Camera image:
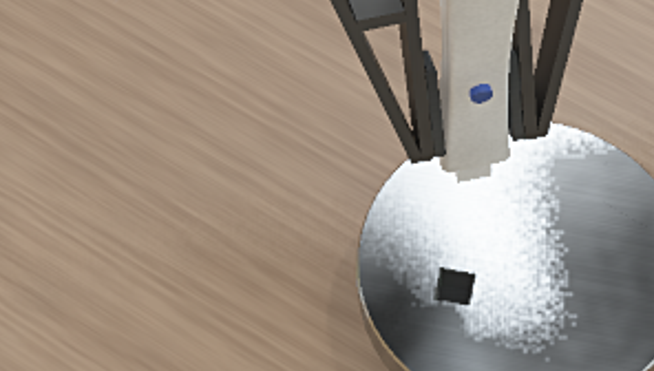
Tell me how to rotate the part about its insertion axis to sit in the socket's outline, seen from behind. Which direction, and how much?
Clockwise, 24.7 degrees

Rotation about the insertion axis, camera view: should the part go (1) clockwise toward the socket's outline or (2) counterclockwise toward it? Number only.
1

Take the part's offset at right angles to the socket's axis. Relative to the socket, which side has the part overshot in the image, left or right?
Right

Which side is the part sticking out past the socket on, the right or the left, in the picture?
right

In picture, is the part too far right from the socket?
Yes

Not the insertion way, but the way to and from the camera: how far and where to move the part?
8 mm closer to the camera

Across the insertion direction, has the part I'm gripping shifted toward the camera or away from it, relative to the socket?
It has shifted away from the camera.
